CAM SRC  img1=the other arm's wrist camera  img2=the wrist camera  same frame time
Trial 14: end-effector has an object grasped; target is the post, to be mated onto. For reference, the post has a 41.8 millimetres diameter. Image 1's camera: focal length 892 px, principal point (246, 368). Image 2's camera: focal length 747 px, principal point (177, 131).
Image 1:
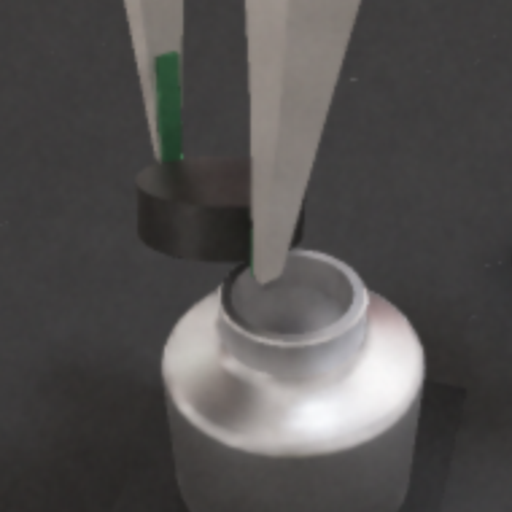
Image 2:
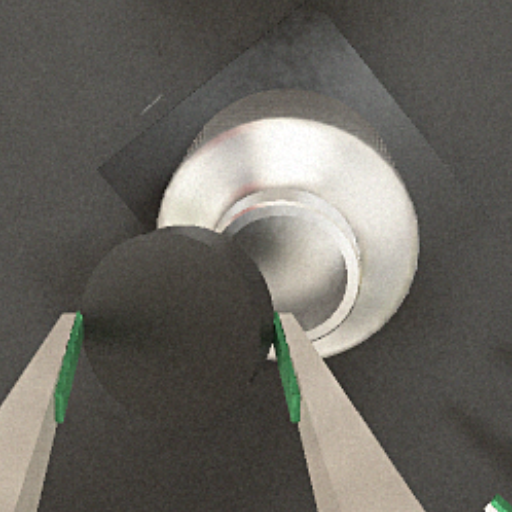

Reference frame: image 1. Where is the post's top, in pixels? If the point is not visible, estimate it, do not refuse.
(292, 293)
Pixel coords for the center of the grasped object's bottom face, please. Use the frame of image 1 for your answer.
(220, 232)
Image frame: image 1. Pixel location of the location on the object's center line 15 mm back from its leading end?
(221, 180)
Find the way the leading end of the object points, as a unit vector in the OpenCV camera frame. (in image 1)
[-0.03, 0.88, 0.48]
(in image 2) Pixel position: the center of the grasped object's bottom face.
(187, 313)
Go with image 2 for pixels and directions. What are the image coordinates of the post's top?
(282, 276)
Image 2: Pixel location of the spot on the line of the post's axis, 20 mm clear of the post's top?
(280, 309)
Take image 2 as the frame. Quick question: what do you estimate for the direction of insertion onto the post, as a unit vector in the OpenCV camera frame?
[0.16, -0.21, 0.96]
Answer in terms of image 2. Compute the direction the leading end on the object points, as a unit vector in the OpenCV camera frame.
[0.35, -0.01, 0.94]
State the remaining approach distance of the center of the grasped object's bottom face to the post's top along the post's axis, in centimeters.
0.96 cm
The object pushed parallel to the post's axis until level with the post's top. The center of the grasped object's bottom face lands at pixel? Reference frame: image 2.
(192, 298)
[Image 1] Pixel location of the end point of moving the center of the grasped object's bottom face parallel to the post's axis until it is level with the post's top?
(222, 259)
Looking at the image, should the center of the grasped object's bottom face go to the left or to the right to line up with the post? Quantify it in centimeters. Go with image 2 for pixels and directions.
Right, 2.26 cm
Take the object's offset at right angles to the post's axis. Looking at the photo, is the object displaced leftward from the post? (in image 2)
Yes
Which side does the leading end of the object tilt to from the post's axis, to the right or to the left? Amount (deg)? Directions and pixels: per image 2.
Right, 13.3°
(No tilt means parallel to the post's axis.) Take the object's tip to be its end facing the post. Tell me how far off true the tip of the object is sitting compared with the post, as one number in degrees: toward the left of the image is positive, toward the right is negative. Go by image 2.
-13.3°
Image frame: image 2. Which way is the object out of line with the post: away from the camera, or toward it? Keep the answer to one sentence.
It is out of line away from the camera.
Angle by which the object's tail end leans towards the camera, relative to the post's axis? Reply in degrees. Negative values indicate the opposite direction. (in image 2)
9.6
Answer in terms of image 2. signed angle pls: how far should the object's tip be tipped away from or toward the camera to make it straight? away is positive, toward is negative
-9.6°
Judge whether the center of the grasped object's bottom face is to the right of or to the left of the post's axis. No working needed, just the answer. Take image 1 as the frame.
Left
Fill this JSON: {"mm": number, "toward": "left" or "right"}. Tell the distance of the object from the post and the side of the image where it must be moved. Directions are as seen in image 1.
{"mm": 19.4, "toward": "right"}
